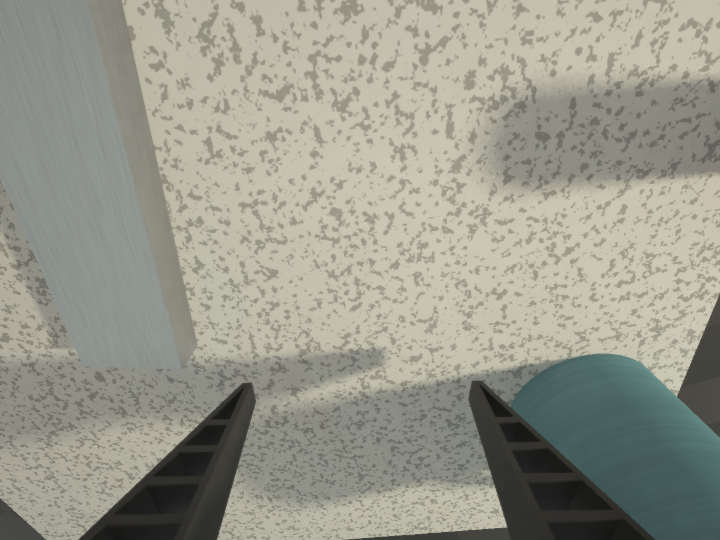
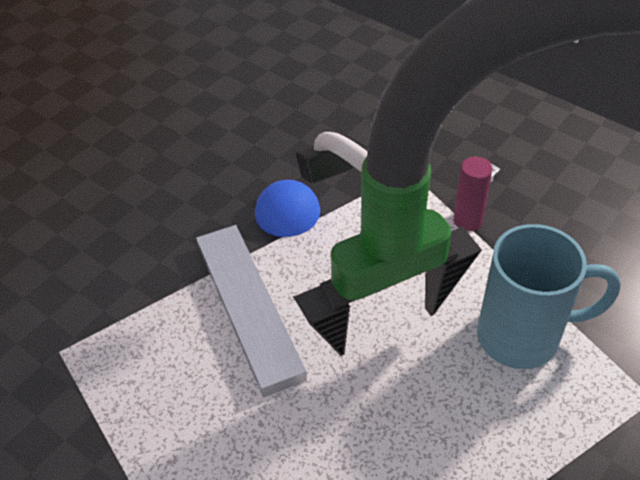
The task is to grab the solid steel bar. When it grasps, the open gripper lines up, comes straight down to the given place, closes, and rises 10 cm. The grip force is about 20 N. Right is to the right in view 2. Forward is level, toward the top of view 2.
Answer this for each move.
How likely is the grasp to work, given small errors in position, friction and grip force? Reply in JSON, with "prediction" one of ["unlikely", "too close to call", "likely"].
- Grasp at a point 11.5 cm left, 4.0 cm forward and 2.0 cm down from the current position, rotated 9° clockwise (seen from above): {"prediction": "likely"}
